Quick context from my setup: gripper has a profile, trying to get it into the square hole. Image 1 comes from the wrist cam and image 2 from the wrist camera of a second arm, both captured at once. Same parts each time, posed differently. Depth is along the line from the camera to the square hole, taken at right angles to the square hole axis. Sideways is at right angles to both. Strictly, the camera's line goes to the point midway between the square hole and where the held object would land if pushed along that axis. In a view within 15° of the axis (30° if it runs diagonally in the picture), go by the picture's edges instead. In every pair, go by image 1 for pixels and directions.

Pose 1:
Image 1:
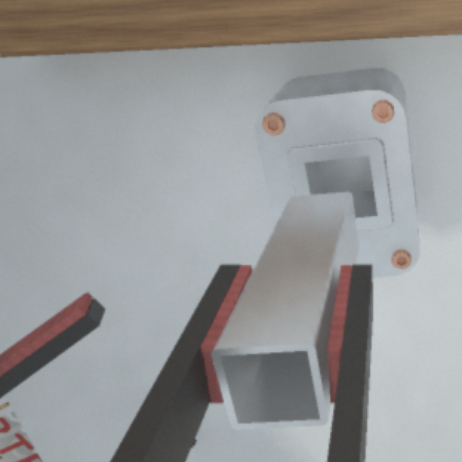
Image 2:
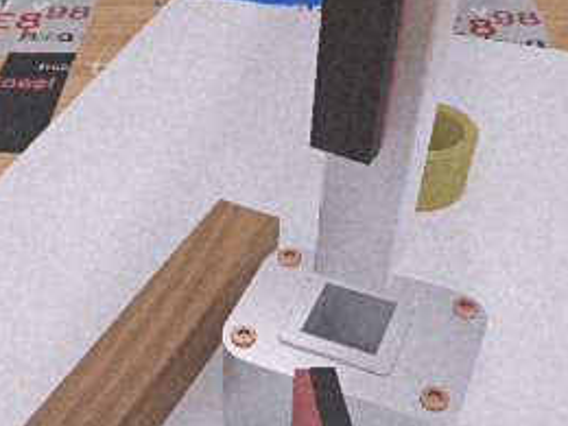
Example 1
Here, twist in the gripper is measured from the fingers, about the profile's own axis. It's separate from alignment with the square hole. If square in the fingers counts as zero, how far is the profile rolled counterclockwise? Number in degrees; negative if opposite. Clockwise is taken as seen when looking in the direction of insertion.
5
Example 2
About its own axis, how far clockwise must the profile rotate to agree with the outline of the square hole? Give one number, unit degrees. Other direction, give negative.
-1
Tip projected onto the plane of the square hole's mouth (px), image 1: (332, 193)

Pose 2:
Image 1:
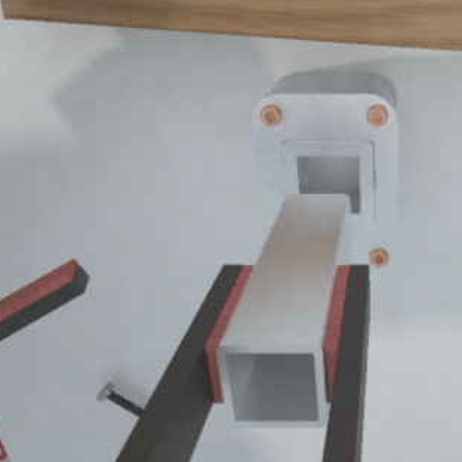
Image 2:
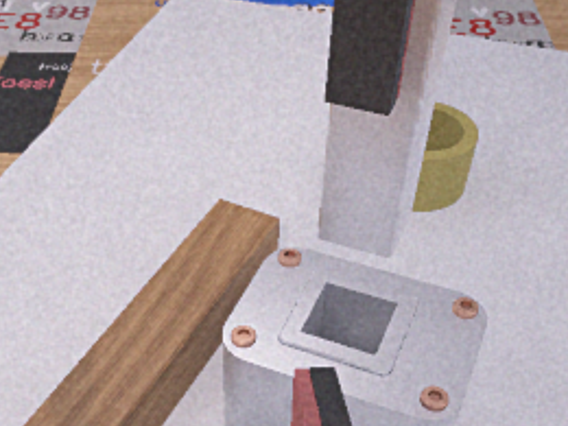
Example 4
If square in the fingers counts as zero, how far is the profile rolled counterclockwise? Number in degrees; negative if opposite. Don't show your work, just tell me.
0
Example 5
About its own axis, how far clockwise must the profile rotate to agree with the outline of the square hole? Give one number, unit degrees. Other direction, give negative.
0
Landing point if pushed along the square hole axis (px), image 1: (329, 185)

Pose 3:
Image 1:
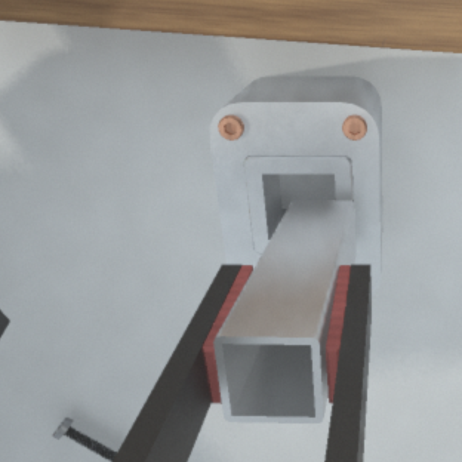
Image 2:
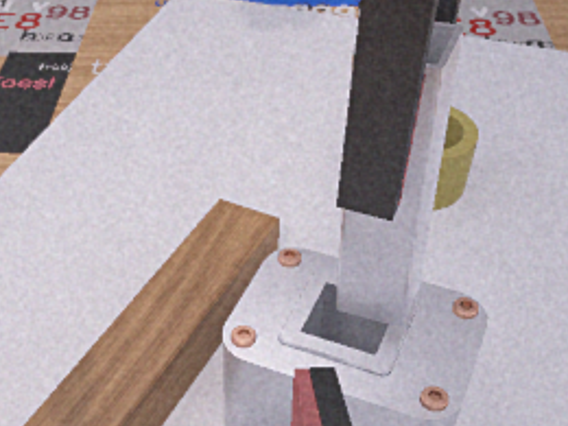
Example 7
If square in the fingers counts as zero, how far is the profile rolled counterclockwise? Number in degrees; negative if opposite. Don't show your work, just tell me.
0
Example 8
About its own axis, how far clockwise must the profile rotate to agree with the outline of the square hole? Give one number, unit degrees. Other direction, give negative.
0
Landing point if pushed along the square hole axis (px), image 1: (325, 224)

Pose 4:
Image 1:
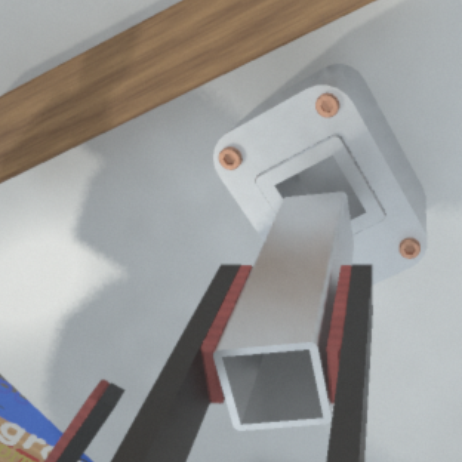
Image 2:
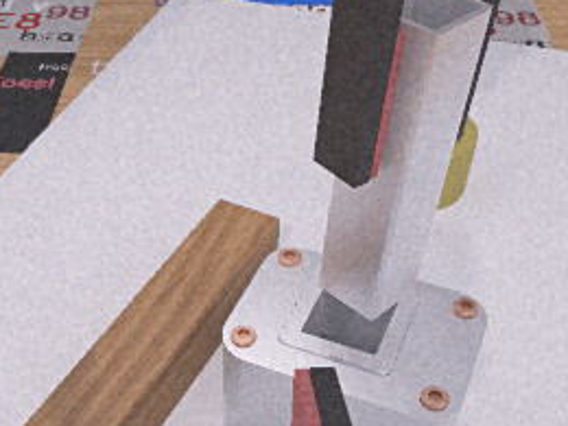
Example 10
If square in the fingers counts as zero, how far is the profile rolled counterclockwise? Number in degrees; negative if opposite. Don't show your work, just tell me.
6
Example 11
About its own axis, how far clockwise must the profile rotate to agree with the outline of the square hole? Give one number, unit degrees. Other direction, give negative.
-22
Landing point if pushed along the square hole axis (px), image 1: (325, 207)

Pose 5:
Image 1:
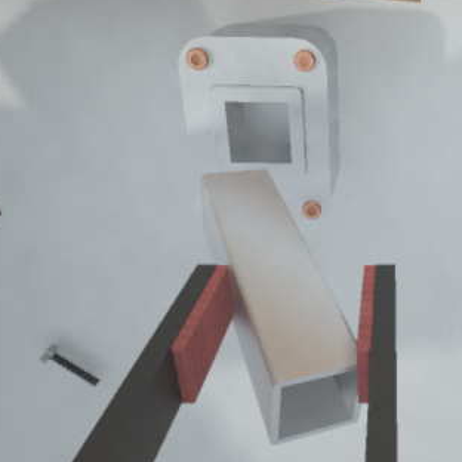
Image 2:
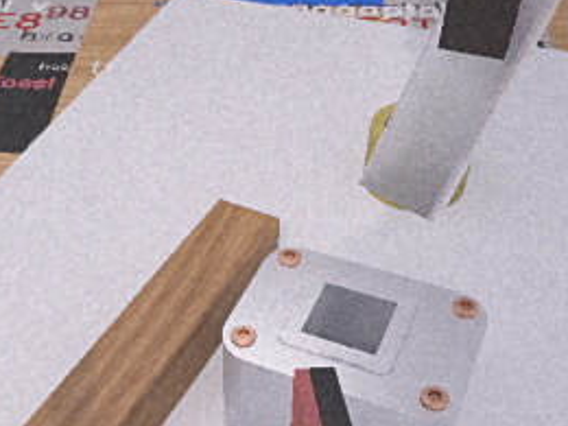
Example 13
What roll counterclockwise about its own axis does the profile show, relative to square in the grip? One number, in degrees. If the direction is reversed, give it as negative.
-9
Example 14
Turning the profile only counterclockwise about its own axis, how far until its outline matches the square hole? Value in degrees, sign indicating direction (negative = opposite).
5
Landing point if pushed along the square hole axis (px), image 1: (265, 154)

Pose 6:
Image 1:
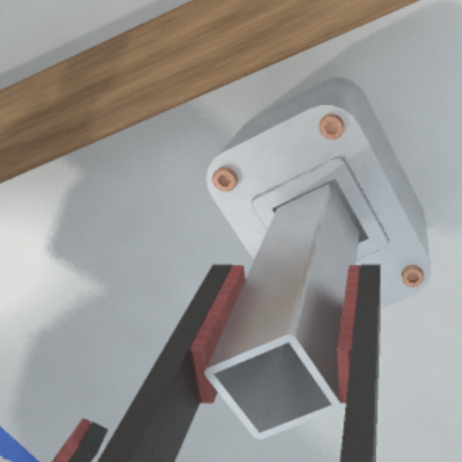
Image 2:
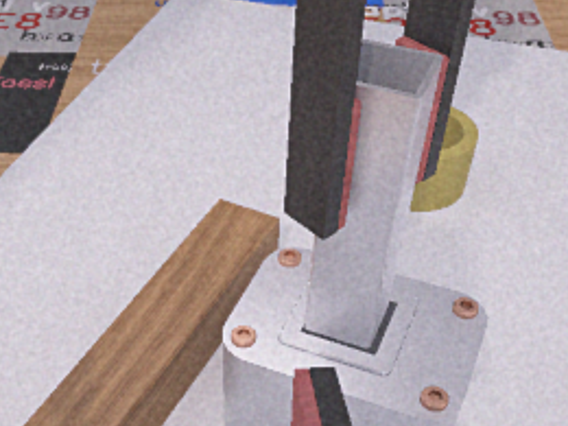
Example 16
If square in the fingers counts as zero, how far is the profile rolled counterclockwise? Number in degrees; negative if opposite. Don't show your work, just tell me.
26
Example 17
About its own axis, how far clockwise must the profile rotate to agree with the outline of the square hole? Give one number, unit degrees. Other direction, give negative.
0
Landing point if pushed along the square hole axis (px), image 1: (318, 221)
